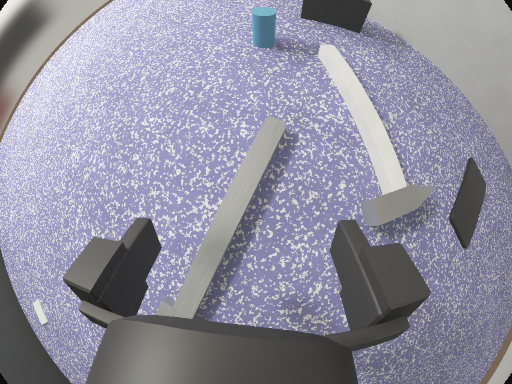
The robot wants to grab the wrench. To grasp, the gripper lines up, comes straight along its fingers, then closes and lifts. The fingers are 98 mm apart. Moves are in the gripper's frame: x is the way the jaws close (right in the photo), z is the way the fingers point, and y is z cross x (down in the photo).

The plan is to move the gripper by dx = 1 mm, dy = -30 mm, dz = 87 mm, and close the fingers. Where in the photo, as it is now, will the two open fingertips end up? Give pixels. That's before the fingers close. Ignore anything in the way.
(194, 140) and (306, 139)

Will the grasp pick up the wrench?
No
